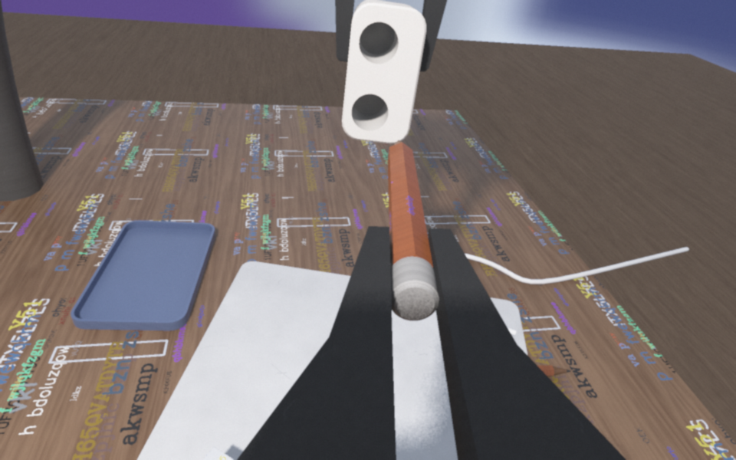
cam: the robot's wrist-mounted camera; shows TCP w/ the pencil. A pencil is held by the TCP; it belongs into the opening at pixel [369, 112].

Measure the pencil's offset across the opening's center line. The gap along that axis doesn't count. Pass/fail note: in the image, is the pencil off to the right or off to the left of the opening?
Off to the right
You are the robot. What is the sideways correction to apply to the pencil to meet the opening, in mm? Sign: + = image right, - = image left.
-10.3 mm
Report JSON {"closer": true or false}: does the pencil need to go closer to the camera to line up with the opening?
{"closer": true}
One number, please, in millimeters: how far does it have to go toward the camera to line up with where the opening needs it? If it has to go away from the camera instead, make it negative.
+11.4 mm
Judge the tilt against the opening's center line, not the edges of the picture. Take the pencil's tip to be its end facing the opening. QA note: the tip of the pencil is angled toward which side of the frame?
Right
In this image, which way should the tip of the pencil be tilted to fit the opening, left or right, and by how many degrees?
Left, 2 degrees
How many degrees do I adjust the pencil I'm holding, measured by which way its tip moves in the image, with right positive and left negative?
-2°
